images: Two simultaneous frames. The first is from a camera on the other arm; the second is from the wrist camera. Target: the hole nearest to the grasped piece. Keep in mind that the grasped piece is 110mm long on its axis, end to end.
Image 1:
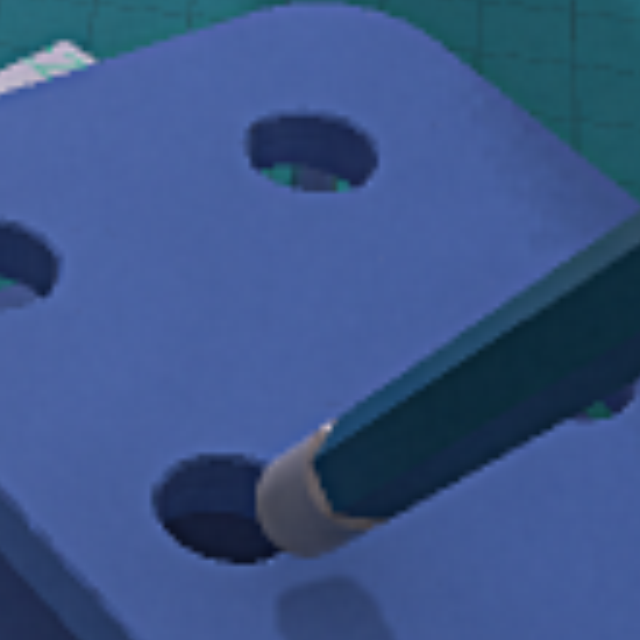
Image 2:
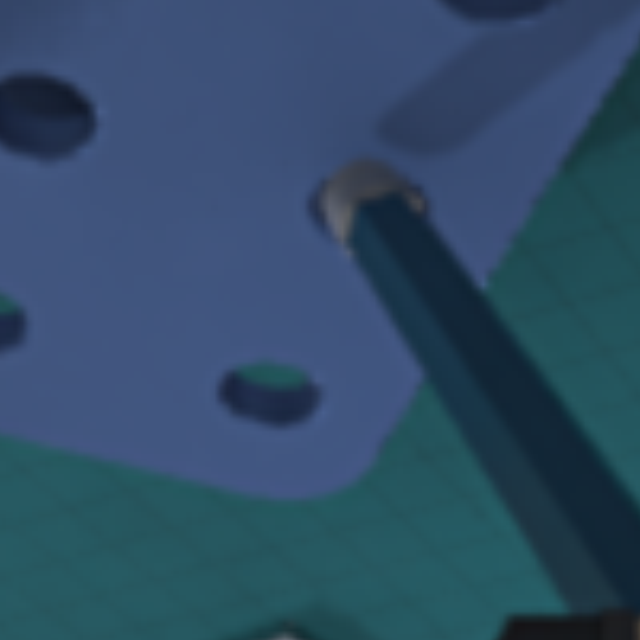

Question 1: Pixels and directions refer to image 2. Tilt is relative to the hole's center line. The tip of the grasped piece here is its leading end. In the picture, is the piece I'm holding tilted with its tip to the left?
Yes
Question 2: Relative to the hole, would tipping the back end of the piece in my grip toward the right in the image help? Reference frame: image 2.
No
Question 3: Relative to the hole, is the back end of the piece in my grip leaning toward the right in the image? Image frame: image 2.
Yes
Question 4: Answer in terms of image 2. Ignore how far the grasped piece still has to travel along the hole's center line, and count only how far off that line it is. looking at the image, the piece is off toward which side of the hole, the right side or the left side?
the left side
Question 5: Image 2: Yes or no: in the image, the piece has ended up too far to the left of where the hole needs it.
Yes
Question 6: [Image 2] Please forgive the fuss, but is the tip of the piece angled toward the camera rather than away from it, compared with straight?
No
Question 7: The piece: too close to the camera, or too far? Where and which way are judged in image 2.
Too close
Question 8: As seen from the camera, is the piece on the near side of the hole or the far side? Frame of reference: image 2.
near
